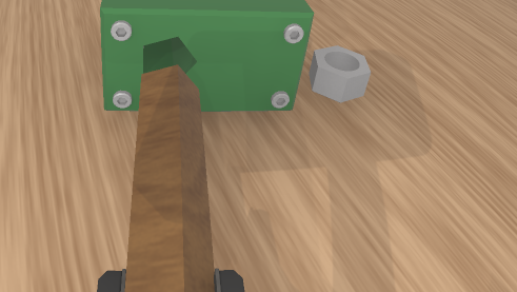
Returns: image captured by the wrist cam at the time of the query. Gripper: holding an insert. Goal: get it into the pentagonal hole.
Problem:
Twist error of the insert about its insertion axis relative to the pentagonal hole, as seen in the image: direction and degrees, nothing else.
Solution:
counterclockwise 2°
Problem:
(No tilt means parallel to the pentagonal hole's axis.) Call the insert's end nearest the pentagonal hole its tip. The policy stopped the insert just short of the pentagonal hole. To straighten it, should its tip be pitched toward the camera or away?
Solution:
Its tip should be pitched away from the camera.
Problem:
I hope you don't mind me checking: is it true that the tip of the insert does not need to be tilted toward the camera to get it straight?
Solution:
Yes
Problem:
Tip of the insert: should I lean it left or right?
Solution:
Left.
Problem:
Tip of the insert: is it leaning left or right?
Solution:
Right.
